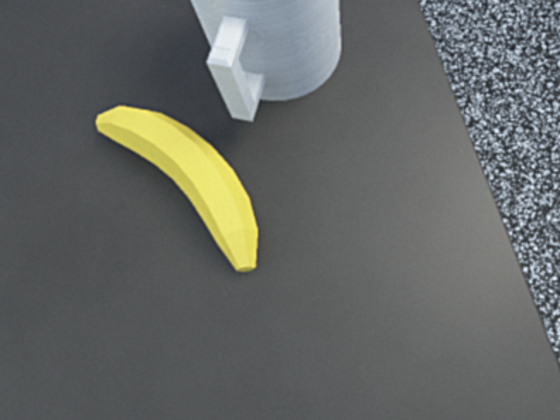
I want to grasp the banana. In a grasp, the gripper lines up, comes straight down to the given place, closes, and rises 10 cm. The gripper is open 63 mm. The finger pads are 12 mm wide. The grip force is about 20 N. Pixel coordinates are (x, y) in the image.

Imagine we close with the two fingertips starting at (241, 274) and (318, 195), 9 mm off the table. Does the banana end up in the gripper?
No.
